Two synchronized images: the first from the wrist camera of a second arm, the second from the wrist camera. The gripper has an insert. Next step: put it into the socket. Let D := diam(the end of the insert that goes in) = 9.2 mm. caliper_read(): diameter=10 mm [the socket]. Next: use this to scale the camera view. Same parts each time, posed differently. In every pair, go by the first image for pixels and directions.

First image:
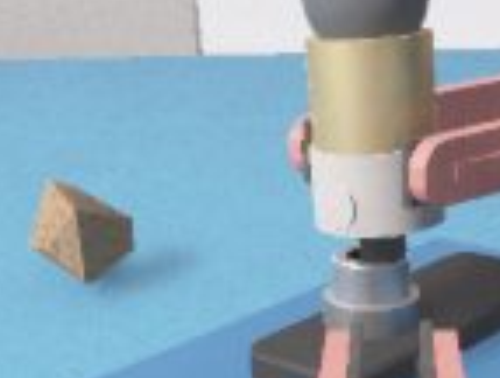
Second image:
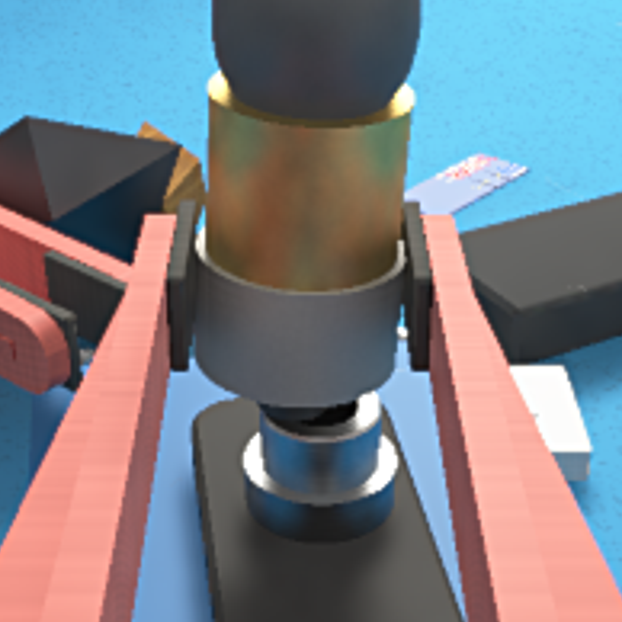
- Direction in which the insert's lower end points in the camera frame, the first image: [0.06, 0.93, 0.37]
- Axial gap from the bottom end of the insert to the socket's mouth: 0.4 mm

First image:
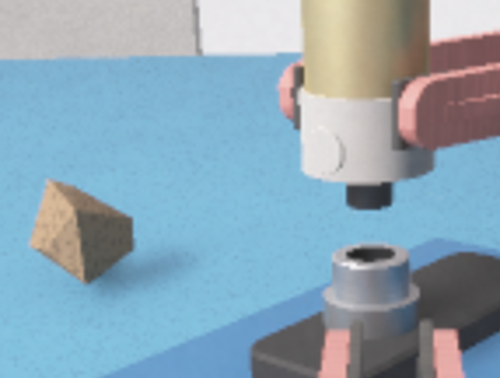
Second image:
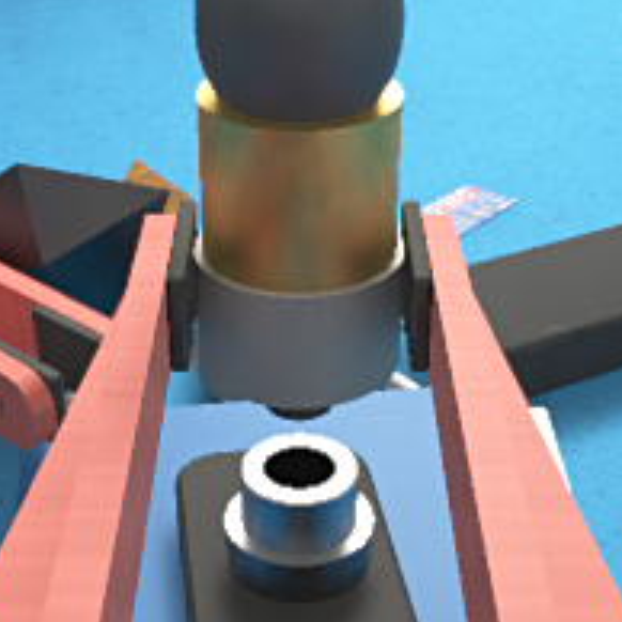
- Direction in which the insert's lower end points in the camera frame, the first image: [0.01, 0.92, 0.40]
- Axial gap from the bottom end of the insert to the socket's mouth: 10.1 mm
